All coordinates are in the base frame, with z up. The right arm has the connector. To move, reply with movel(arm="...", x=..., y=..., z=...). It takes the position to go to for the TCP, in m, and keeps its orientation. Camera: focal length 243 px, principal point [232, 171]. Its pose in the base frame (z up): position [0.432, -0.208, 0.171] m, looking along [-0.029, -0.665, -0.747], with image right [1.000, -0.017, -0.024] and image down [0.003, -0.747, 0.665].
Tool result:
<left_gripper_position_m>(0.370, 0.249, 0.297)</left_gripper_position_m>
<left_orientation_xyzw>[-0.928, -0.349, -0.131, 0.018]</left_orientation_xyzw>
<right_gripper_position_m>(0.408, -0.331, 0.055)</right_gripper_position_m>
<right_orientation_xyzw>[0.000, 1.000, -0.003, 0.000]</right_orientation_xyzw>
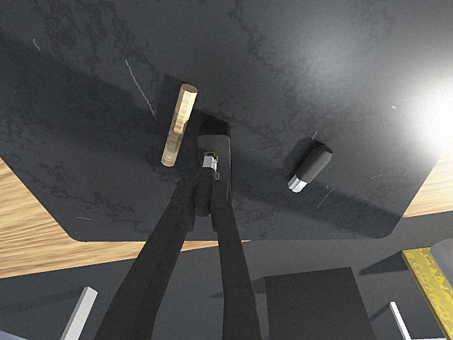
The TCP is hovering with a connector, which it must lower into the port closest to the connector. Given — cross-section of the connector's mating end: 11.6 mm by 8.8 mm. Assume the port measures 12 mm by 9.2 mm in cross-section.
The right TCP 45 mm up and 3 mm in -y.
movel(arm="right", x=0.408, y=-0.334, z=0.100)

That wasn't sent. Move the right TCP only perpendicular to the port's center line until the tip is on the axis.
movel(arm="right", x=0.408, y=-0.331, z=0.055)
